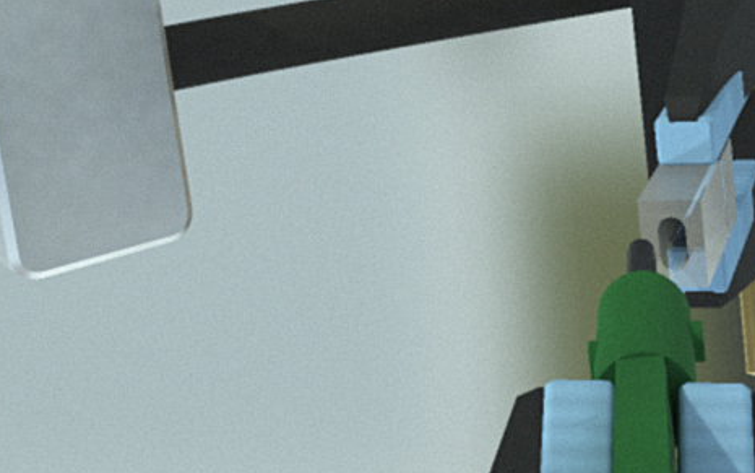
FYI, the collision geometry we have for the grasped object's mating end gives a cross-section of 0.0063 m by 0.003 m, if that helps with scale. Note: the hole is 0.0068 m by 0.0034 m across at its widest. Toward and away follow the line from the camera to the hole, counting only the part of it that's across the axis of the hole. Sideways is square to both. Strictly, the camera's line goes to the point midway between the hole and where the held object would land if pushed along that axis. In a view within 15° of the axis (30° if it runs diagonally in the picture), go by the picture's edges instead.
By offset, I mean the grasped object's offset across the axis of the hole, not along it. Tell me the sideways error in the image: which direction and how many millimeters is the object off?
Left, 2.1 mm
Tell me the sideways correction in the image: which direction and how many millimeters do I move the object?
Right, 2.1 mm
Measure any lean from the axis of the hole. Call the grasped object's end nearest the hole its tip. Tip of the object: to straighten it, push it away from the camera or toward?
Toward
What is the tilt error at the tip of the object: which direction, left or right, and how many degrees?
Left, 11°
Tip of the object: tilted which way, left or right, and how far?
11° to the left
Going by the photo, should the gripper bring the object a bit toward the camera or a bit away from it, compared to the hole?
A bit away from the camera, 1.2 mm.
